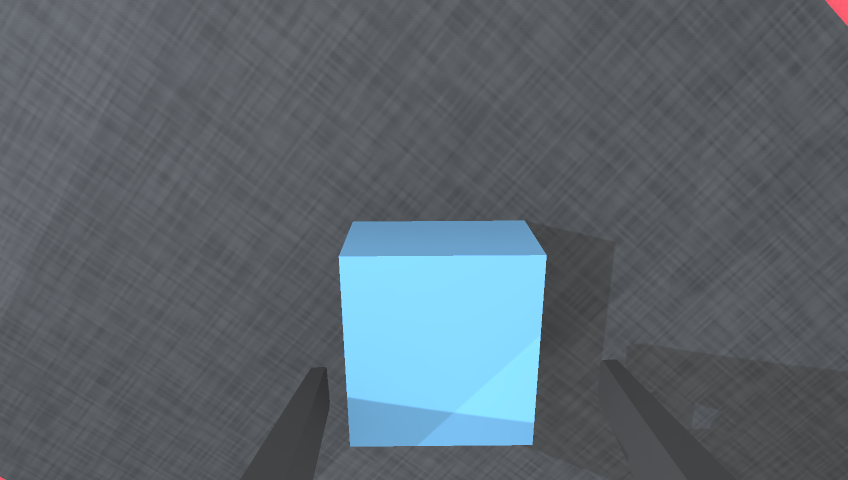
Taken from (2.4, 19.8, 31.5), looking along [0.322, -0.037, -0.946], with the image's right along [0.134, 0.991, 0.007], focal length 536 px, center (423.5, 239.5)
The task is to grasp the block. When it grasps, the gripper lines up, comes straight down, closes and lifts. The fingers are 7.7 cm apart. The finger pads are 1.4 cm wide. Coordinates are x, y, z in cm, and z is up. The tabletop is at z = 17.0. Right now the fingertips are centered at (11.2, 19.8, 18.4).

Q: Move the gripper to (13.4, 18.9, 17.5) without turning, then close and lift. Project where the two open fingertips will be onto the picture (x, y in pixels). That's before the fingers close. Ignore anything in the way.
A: (315, 432) and (561, 426)

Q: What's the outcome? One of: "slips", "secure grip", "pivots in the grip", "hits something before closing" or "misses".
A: misses
